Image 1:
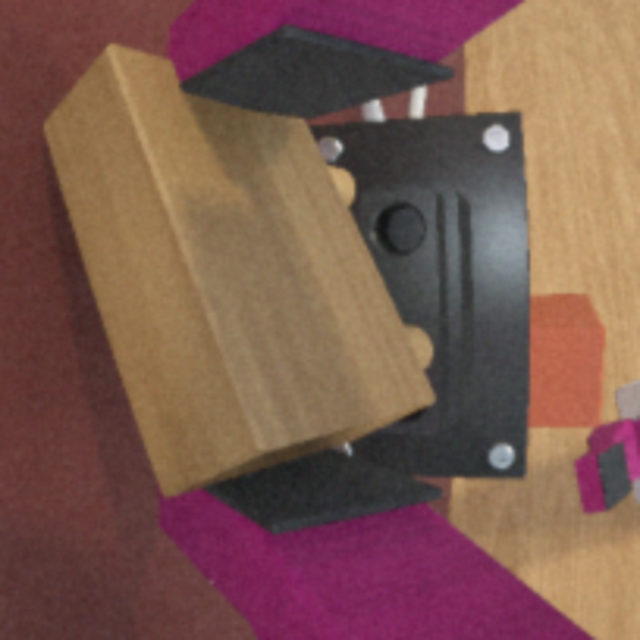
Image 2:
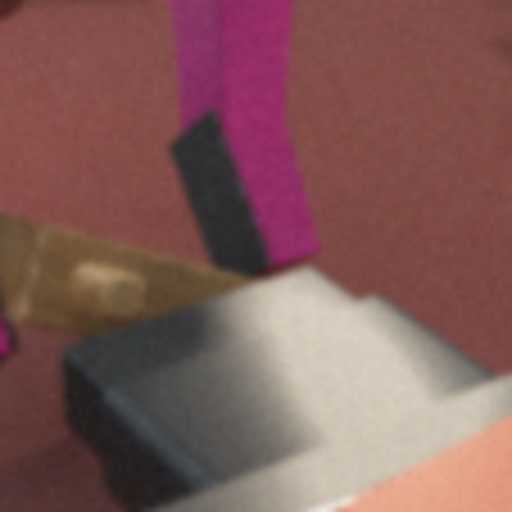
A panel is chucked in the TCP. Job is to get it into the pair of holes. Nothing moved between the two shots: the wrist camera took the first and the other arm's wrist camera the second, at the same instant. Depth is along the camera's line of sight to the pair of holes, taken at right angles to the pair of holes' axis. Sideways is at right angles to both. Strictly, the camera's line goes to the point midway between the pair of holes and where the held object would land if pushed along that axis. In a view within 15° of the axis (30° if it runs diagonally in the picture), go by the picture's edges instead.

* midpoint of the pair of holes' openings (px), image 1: (400, 314)
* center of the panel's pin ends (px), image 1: (374, 268)
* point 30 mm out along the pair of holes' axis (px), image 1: (349, 347)
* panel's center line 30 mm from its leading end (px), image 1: (206, 260)
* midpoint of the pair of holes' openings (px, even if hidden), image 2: (192, 344)
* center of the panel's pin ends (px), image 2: (210, 321)
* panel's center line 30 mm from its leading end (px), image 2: (111, 289)
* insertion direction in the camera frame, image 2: [0.57, 0.46, -0.68]
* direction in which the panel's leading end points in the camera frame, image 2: [0.49, 0.18, -0.85]
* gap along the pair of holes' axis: 6.4 mm
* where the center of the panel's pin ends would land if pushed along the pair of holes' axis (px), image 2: (240, 344)
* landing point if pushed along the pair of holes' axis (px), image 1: (383, 266)
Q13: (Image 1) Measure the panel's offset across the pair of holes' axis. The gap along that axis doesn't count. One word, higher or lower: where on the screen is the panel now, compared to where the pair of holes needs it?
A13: higher
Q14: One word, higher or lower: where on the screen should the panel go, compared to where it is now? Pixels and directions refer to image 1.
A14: lower
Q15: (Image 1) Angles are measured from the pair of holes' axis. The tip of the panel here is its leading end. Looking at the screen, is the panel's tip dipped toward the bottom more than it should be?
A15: Yes
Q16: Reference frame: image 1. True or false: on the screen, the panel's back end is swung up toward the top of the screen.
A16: True
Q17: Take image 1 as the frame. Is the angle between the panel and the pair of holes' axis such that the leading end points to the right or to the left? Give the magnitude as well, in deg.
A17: right, 19°
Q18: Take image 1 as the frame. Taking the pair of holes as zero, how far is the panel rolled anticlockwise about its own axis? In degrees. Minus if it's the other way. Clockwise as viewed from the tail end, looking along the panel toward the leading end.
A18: 28
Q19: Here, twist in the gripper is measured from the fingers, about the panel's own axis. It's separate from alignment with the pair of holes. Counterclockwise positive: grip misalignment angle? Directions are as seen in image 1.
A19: +30°
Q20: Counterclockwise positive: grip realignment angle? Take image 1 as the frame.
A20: -30°
